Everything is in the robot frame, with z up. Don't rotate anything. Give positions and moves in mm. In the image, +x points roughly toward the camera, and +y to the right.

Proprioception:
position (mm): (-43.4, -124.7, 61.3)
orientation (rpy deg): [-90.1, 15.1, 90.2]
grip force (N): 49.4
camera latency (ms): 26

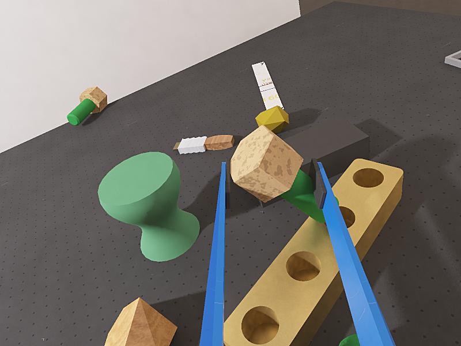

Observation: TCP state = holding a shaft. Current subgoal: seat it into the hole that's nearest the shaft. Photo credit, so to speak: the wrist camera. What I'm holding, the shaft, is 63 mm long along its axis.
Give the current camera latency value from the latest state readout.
26 ms
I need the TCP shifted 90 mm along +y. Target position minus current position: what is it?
(0.0, 90.0, 0.0)
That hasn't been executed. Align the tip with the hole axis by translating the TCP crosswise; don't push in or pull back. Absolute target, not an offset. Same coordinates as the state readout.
(-41.0, -119.6, 61.3)
